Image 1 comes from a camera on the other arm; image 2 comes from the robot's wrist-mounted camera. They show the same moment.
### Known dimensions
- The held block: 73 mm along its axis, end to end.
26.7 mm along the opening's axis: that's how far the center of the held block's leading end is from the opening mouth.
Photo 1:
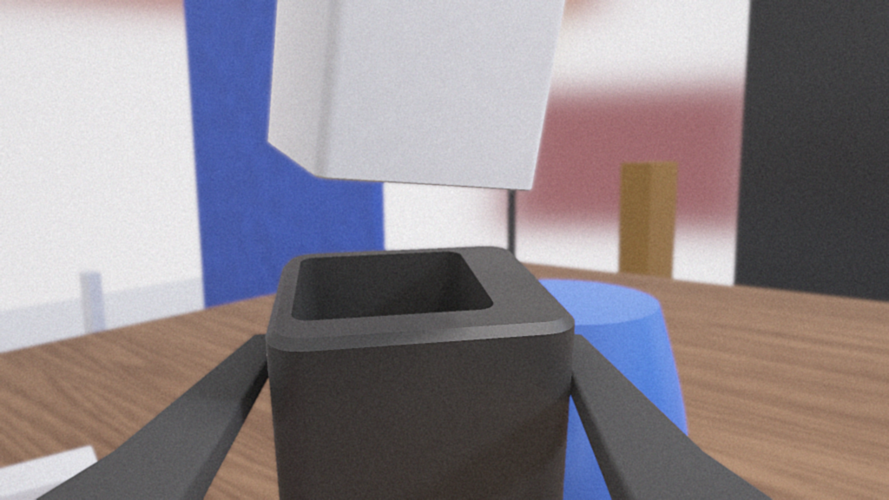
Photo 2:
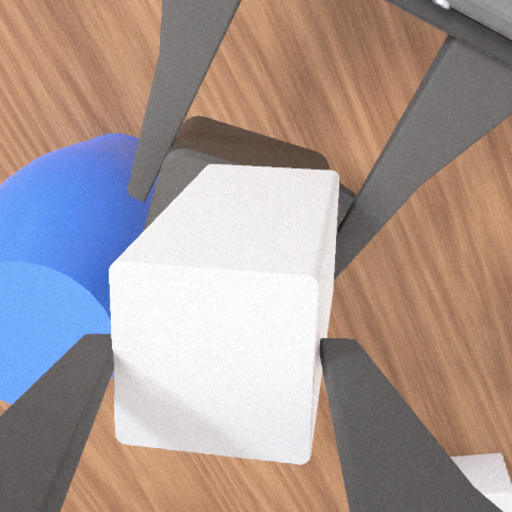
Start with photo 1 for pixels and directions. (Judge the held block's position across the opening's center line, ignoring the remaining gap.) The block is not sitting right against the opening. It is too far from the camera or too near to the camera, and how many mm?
Too near to the camera, by 19.9 mm.
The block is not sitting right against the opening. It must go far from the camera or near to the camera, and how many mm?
Far from the camera, by 19.9 mm.
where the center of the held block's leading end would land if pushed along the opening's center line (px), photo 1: (394, 318)
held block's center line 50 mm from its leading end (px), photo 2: (235, 310)
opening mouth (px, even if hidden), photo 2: (247, 260)
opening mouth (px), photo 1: (387, 280)
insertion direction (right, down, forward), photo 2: [0.03, -0.33, 0.94]
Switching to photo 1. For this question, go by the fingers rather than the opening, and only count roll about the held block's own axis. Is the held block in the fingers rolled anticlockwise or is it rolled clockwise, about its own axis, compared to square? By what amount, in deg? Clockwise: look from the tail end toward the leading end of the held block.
0°
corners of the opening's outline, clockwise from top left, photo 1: (300, 258), (458, 250), (497, 308), (290, 321)
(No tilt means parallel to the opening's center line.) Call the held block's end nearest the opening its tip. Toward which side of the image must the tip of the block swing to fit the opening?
Right
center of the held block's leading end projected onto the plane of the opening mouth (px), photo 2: (269, 200)
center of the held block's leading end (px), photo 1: (391, 165)
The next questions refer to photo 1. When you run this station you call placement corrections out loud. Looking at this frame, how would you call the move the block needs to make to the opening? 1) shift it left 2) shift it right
1
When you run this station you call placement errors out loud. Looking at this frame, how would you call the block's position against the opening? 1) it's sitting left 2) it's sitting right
2
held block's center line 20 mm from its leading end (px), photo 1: (407, 35)
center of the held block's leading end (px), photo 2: (269, 231)
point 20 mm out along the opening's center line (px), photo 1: (385, 183)
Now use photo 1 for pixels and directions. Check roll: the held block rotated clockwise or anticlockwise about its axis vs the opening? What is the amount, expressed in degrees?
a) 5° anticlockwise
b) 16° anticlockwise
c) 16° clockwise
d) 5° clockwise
b
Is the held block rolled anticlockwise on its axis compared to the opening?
yes
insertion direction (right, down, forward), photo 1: [0.00, 0.96, 0.28]
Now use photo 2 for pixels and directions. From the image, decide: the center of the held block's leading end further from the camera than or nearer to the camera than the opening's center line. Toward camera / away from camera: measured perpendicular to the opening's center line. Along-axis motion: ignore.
nearer
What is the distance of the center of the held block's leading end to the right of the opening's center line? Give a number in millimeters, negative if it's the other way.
+5.9
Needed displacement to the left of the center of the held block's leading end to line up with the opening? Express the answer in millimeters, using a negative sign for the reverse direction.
+5.9
